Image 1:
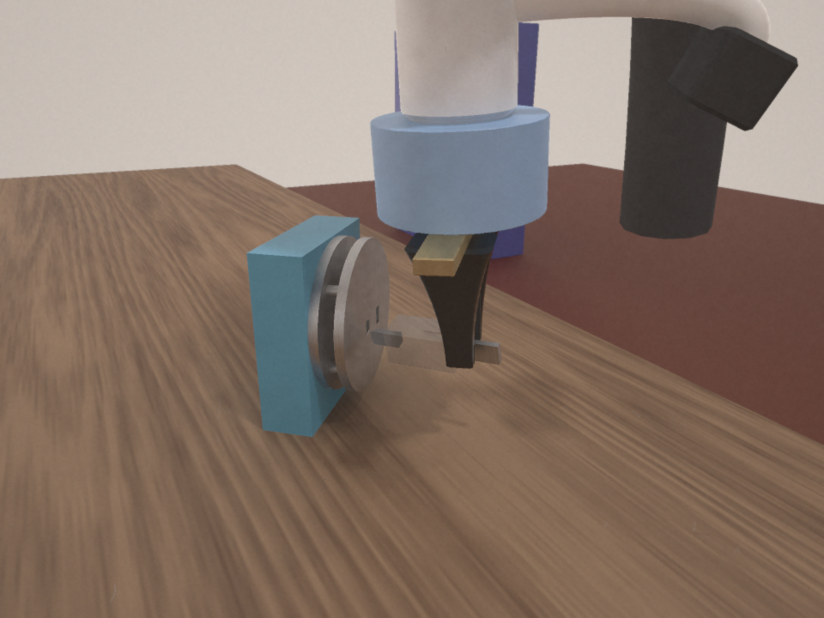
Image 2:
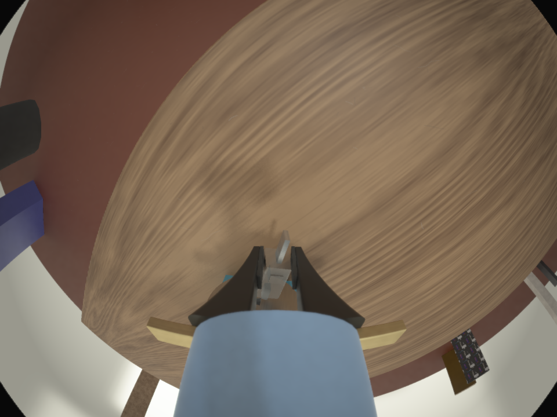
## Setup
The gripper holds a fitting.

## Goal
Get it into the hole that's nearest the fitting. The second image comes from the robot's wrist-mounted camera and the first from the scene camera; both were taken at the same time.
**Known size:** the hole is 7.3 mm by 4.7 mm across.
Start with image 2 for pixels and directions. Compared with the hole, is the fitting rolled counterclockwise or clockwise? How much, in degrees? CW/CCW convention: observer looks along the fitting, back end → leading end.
12° counterclockwise
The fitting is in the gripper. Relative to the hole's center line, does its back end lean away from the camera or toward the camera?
toward
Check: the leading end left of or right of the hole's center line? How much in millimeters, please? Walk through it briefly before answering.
Leading end at (263, 297), hole at (257, 301)
Gap along the axis ≈ 3.6 mm
Pushed straight in, it lands at (263, 299)
Its miss has a component of 6.3 px right
Scale that way ≈ 1.3 px/mm
Offset = 6.3 / 1.3 = 4.8 mm
So: 4.8 mm right
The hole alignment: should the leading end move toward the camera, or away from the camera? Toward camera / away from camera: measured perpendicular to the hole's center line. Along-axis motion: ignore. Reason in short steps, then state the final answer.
Image 2: leading end at (263, 297), hole at (257, 301)
Image 1: leading end at (372, 334), hole at (367, 326)
Let g be the gap along the axis, d the offset away from image 2's camera, and s the offset to the right in image 2
s ≈ 4.8 mm
In image 2 it looks 3.0 mm out along the axis: 0.63 g + 0.78 d - 0.02 s = 3.0
In image 1 it looks 2.5 mm out along the axis: 0.96 g + 0.16 d - 0.23 s = 2.5
Solving: g = 3.6 mm, d = 1.1 mm
So: toward
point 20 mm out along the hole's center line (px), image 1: (409, 330)
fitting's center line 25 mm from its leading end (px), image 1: (420, 342)
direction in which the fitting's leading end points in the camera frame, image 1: [-0.88, -0.11, 0.45]
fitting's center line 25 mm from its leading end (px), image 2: (271, 277)
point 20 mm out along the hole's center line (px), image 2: (256, 283)
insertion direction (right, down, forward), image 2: [-0.02, 0.91, 0.42]
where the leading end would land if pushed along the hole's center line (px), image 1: (365, 334)
